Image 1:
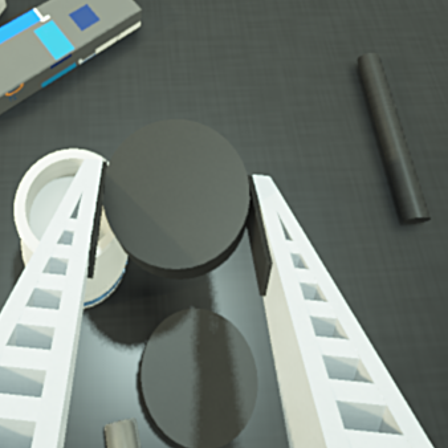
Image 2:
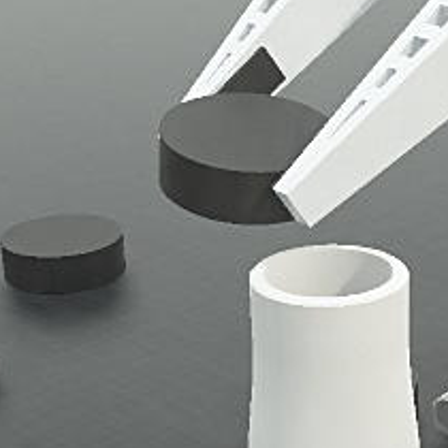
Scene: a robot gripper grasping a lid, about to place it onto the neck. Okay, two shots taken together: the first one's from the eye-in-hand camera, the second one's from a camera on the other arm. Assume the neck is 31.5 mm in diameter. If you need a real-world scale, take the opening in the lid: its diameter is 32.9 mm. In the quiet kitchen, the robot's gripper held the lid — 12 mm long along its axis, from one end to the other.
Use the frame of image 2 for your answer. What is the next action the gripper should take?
Tilt the lid's top 5.6° left and 8.9° away from the camera, pivoting on its bottom. Move the lid 16 mm right and 24 mm towards the camera. Then push it straight on.
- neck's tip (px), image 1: (71, 203)
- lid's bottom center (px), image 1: (178, 203)
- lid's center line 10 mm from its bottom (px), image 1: (175, 190)
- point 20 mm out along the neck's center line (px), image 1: (68, 180)
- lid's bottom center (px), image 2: (247, 182)
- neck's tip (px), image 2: (328, 272)
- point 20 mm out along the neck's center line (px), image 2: (325, 175)
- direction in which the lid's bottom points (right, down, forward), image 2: [-0.09, 0.83, 0.54]
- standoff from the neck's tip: 11 mm
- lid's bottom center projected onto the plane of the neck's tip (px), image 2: (249, 232)
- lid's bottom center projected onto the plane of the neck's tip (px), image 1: (174, 214)
